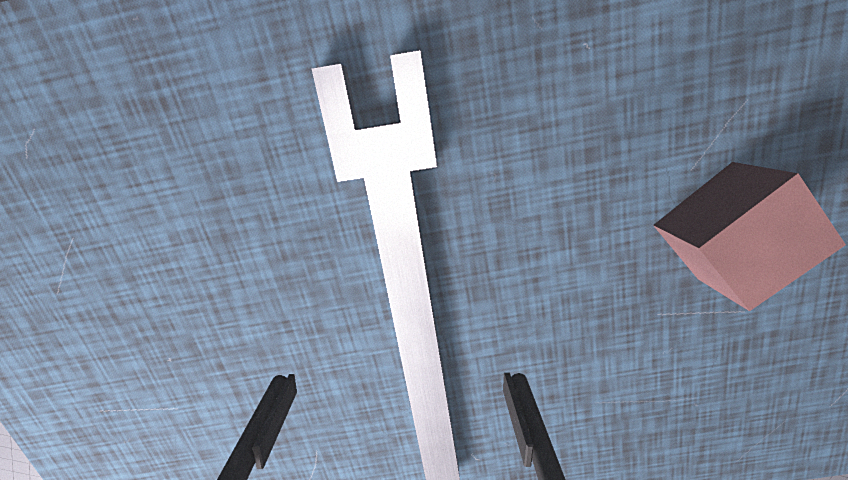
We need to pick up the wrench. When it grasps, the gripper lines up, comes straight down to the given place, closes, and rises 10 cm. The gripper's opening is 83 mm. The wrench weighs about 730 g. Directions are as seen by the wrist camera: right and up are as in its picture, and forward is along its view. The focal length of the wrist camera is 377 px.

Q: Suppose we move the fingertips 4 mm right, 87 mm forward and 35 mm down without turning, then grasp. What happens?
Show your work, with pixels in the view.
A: Open fingertips: [349, 386] and [480, 385]
Their height above the table: 6 mm
Way in: clear.
The fingers overlap it by 7 mm from their tips.
Width at the pads: 23 mm
Once gripped, the pads press on it about 5° from head-on.
Weight: about 730 g
Center of mass: [410, 294], 65 mm horizontally from the middle of where it's gripped
That's more twist than the pads can resist.
Answer: It swings in the fingers, since they grip too far from its center of mass.

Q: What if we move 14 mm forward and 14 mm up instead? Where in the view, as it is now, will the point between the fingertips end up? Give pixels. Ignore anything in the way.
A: [401, 337]

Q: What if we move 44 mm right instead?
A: [509, 381]

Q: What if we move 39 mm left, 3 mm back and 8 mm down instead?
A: [299, 405]

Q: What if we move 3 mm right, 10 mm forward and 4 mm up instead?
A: [407, 363]

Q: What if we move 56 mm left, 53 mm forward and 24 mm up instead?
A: [302, 300]

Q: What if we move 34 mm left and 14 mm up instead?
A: [315, 347]

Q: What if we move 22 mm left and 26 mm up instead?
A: [345, 315]
